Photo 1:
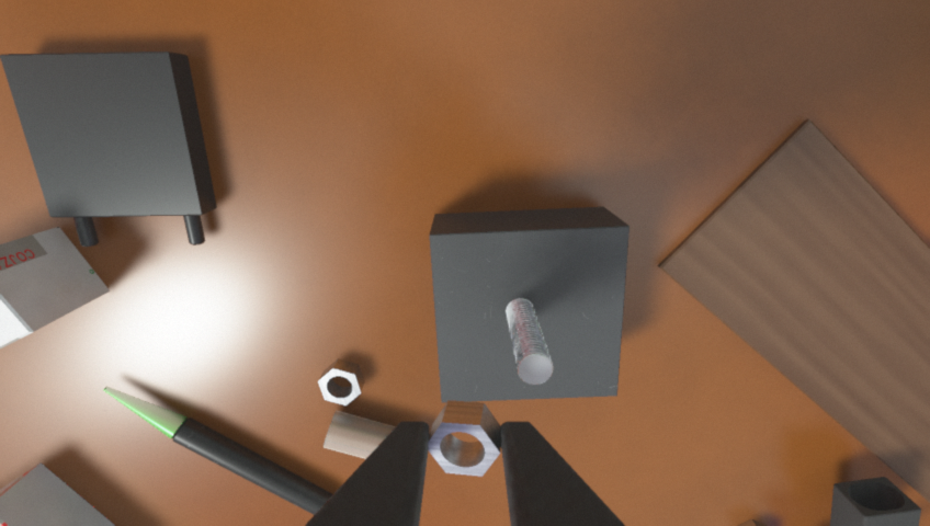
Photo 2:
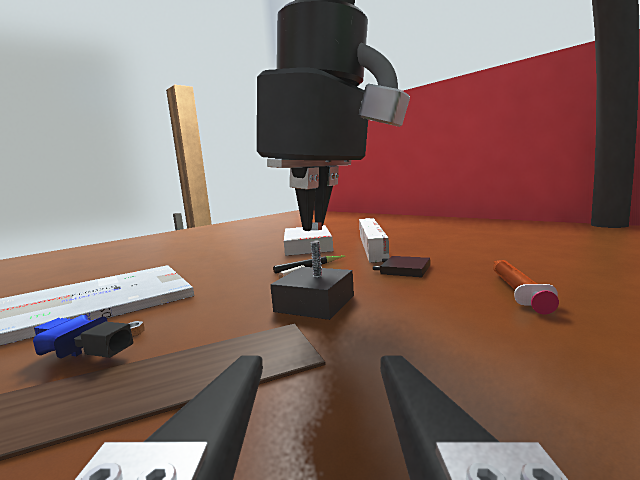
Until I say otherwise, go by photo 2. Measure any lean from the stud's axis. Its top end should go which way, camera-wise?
Toward the camera.
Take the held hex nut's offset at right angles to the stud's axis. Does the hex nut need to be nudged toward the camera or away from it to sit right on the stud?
Toward it
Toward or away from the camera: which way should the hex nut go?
Toward the camera
